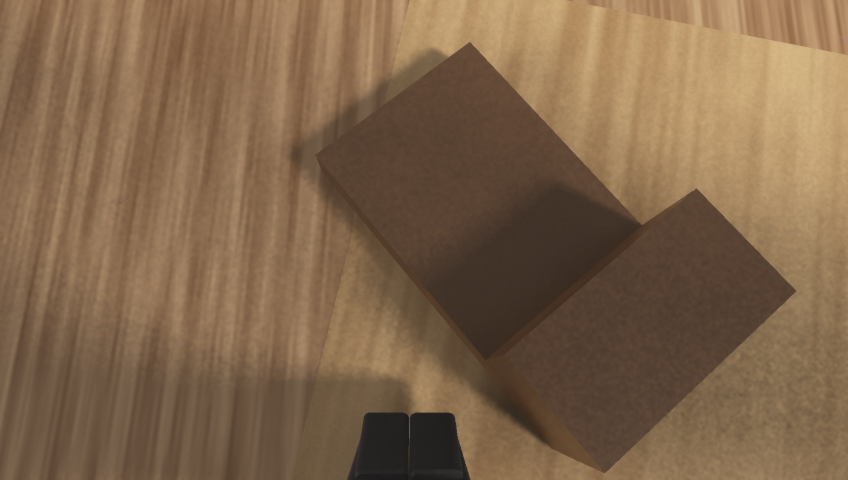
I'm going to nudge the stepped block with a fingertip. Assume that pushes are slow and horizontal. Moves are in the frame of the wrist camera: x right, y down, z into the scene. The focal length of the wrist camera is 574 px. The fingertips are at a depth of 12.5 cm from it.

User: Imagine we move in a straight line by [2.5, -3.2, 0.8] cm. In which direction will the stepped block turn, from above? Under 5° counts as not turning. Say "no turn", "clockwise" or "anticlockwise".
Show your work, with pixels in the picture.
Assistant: The push goes from [409, 463] to [516, 314].
In the picture, it goes mostly up.
The center of mass is at [550, 269]. Projected to the push's height, it's at [544, 274].
The push's line passes through the center of mass.
Pushing up, through the center of mass, slides it with almost no turn.
Answer: no turn
